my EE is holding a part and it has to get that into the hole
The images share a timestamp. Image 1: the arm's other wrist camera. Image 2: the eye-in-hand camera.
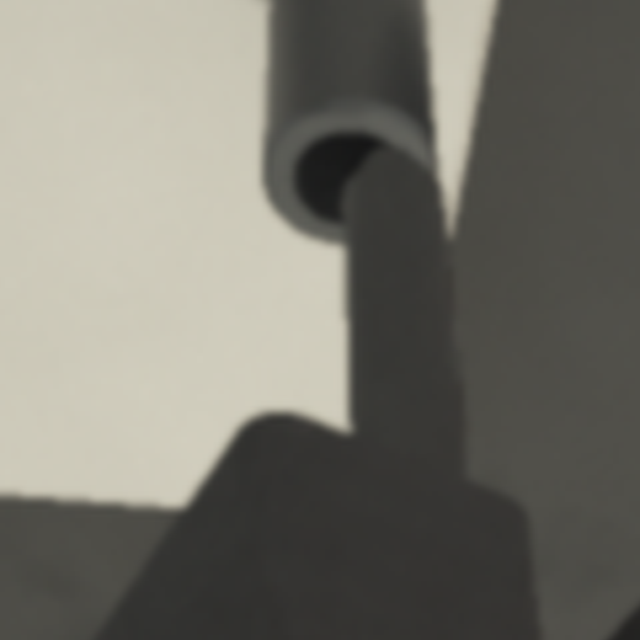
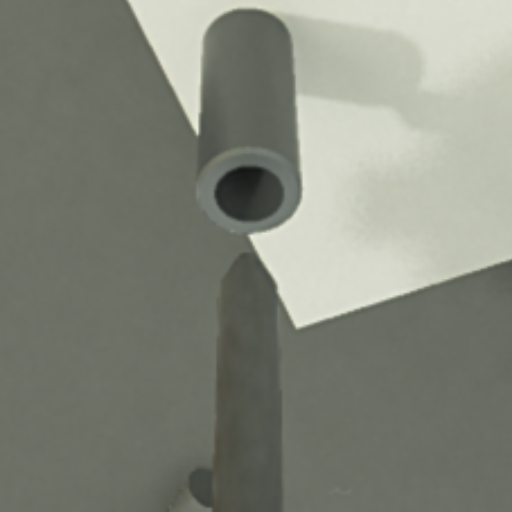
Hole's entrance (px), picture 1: (350, 179)
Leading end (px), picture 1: (392, 165)
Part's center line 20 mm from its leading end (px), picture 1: (406, 408)
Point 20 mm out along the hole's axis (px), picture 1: (354, 408)
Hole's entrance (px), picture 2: (249, 194)
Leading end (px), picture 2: (248, 263)
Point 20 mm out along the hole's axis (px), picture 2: (252, 368)
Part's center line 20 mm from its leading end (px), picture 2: (248, 454)
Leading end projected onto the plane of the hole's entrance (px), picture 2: (248, 230)
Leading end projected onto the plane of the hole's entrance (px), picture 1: (390, 123)
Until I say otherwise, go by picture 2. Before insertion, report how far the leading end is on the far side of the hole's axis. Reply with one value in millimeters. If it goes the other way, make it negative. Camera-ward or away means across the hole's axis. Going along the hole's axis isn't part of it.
4.4
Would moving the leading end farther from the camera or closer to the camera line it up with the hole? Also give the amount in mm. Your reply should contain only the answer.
Closer, 4.4 mm
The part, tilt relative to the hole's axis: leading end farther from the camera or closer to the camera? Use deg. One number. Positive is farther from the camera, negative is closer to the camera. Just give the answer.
0
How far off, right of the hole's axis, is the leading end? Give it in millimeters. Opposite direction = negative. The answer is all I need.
-0.2
